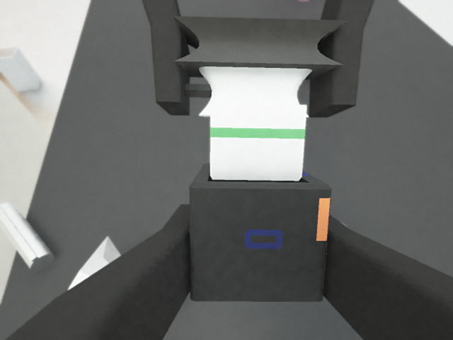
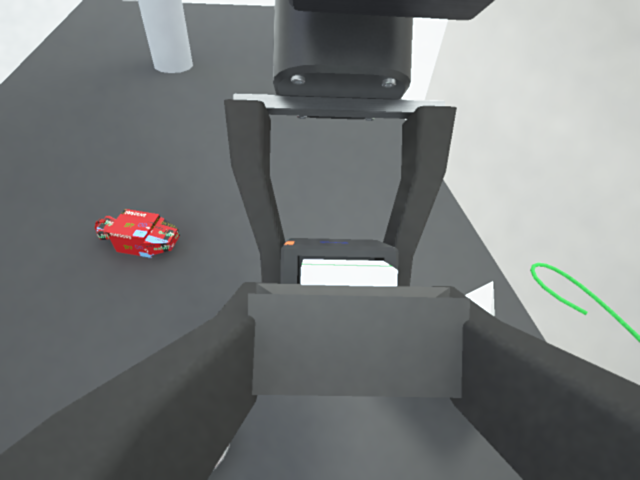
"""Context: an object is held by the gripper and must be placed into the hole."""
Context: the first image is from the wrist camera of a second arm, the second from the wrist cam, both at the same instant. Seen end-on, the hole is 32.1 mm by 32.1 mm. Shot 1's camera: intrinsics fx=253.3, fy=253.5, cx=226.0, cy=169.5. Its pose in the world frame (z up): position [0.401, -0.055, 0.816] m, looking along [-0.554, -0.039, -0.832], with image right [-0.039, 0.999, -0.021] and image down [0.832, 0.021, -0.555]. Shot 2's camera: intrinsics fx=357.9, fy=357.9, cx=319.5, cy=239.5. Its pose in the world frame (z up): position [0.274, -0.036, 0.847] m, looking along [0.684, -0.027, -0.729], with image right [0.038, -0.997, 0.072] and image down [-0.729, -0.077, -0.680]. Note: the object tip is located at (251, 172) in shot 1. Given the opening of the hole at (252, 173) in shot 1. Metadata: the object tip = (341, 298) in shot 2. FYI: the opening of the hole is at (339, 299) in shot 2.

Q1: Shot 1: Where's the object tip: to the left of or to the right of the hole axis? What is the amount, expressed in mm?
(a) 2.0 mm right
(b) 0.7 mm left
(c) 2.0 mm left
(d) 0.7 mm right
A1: b
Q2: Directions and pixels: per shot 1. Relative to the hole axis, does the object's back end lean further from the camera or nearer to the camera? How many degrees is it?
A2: 0 degrees
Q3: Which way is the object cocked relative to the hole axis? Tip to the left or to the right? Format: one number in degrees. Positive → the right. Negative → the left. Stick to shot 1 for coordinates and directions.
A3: 0
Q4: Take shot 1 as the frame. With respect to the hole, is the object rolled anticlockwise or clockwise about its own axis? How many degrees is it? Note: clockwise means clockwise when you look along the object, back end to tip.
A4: 0 degrees
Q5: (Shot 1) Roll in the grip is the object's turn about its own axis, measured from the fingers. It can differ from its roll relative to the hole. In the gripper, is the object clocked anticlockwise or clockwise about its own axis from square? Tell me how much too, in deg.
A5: 0 degrees
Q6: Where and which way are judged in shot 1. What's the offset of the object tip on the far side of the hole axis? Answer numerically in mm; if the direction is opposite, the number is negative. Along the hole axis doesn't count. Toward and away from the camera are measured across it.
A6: -0.5
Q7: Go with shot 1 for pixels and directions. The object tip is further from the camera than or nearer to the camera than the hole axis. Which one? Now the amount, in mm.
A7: Nearer, 0.5 mm
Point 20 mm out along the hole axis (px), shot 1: (254, 119)
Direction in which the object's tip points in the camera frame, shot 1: [-0.02, 0.99, 0.16]
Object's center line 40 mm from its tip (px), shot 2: (354, 334)
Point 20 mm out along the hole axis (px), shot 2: (344, 314)
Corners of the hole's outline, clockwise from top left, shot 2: (297, 255), (384, 257), (381, 342), (295, 340)
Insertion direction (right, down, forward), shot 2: [-0.02, -0.07, 1.00]
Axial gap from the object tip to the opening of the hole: 0.3 mm
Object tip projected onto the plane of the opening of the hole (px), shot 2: (341, 298)
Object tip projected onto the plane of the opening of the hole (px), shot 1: (251, 173)
